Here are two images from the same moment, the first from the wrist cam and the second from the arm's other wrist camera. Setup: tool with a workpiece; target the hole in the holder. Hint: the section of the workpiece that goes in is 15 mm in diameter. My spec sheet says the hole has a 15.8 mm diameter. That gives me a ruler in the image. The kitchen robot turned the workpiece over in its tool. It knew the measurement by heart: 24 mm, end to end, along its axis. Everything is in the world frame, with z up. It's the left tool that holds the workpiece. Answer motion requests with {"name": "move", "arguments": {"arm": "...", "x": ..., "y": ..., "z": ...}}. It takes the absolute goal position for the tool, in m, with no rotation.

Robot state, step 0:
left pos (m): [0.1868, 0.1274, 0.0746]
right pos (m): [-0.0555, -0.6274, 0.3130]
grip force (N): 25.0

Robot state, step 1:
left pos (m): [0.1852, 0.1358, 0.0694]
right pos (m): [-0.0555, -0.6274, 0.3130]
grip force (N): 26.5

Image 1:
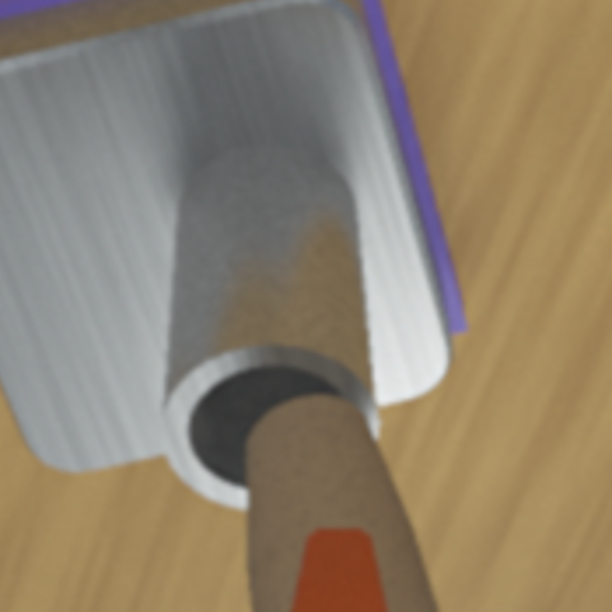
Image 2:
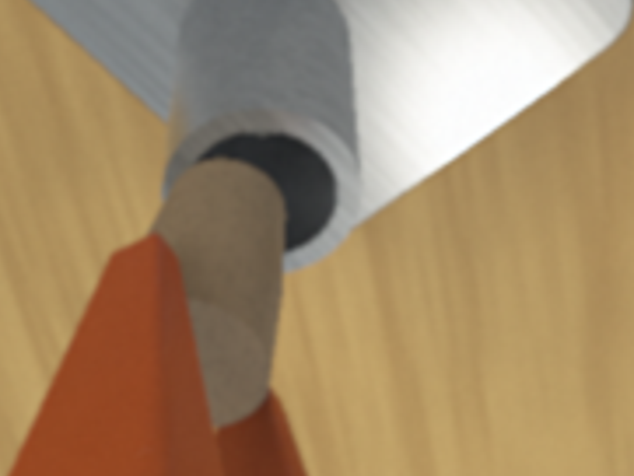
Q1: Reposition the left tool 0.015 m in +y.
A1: {"name": "move", "arguments": {"arm": "left", "x": 0.1852, "y": 0.1508, "z": 0.0694}}
